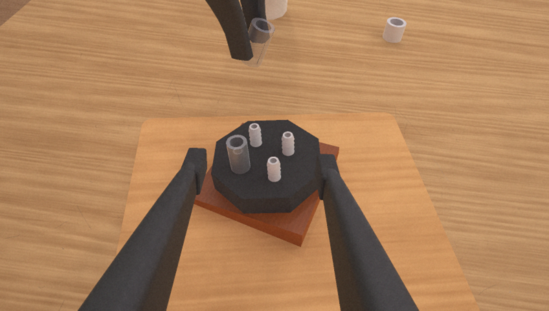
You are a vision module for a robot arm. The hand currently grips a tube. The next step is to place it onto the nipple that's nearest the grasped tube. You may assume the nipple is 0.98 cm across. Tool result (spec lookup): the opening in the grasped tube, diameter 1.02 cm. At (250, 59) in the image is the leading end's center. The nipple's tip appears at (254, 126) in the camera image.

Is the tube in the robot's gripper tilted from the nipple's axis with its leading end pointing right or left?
left

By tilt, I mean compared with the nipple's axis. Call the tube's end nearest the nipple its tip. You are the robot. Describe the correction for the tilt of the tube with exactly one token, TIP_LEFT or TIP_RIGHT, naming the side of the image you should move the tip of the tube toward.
TIP_RIGHT
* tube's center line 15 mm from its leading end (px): (257, 41)
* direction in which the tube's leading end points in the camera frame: [-0.34, 0.60, 0.72]
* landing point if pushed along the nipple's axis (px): (257, 127)
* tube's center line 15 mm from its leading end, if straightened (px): (248, 39)

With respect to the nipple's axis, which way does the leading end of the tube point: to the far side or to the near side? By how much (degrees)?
6 degrees to the far side

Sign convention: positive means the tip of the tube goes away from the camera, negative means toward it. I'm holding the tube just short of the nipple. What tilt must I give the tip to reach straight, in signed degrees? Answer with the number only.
-6
